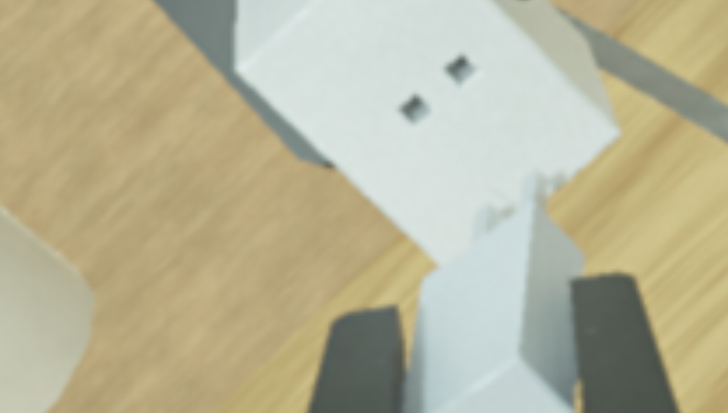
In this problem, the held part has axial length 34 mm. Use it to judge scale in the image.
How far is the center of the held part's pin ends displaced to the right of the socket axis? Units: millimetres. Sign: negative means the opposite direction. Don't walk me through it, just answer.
+4.0
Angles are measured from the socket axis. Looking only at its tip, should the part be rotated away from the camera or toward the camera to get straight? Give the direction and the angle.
Away from the camera, 4°
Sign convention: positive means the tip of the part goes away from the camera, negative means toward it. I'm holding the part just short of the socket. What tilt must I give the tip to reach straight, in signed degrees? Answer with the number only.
4
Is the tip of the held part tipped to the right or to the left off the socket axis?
Right
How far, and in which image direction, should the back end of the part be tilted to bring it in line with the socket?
10° to the right
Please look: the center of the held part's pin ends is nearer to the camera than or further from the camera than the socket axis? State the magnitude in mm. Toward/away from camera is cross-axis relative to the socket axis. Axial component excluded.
8.4 mm further
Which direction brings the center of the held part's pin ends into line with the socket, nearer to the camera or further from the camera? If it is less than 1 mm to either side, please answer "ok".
Nearer
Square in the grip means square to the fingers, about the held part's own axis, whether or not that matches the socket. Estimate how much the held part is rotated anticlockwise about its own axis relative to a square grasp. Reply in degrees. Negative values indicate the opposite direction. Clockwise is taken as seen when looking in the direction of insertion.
+32
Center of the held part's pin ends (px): [512, 195]
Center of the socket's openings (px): [438, 91]
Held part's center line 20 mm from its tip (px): [496, 325]
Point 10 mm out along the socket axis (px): [447, 136]
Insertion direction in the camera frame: [-0.13, -0.36, 0.92]
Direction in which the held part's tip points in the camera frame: [0.03, -0.45, 0.89]
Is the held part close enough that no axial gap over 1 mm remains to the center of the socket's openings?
No
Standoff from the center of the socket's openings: 4.9 mm
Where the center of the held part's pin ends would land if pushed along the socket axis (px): [506, 172]
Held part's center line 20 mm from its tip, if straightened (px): [538, 302]
